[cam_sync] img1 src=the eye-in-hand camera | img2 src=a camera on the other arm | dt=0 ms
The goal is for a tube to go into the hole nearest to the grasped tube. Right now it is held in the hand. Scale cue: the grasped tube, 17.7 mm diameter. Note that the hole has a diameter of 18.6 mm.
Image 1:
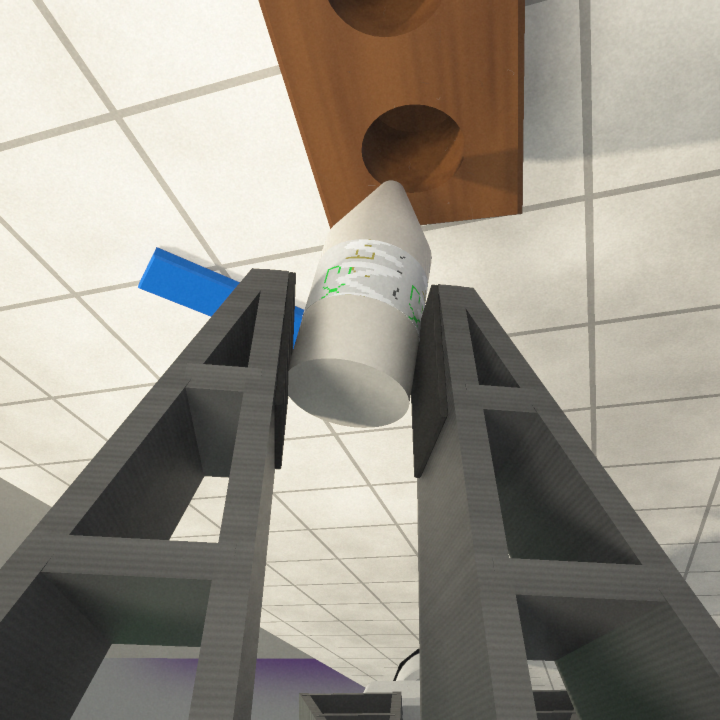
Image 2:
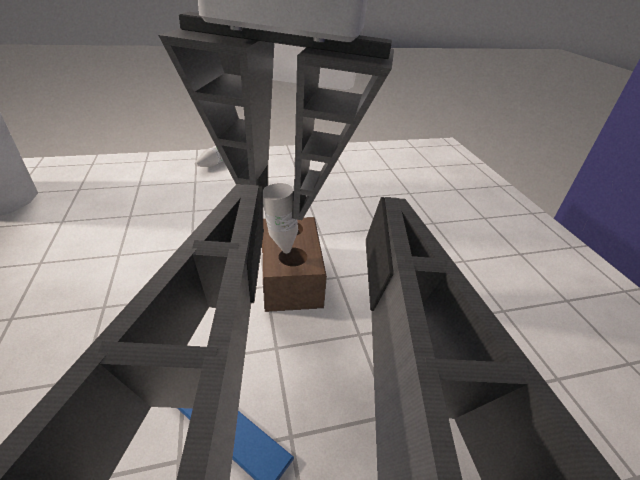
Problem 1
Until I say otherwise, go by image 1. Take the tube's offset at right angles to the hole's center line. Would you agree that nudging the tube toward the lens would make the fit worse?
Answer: No
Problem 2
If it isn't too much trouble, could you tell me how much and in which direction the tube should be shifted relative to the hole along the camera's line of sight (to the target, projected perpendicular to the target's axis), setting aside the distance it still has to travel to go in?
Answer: 3.1 mm toward the camera
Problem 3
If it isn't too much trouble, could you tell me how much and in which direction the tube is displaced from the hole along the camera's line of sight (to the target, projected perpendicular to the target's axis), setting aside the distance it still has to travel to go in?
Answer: 3.1 mm away from the camera
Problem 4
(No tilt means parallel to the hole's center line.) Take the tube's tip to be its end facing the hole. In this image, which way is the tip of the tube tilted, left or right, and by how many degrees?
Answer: Right, 7 degrees
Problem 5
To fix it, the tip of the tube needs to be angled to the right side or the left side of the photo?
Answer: It needs to be angled to the left side.
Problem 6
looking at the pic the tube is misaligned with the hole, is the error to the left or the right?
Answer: to the left
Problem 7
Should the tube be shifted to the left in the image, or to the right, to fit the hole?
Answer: It should be shifted to the right.
